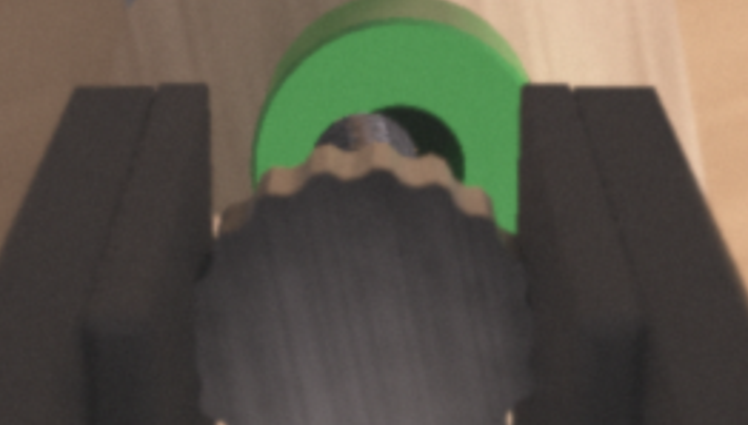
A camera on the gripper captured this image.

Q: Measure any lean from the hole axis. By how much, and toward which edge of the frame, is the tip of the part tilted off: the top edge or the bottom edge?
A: 2° toward the top edge
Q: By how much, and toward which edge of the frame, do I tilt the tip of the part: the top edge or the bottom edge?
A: 2° toward the bottom edge
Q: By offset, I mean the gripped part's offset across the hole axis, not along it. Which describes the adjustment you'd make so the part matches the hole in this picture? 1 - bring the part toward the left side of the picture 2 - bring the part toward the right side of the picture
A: 2
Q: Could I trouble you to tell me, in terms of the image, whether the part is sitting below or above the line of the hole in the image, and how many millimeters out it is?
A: Above, 1.5 mm
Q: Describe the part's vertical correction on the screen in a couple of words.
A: Move it down
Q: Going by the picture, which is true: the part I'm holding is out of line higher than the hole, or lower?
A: higher
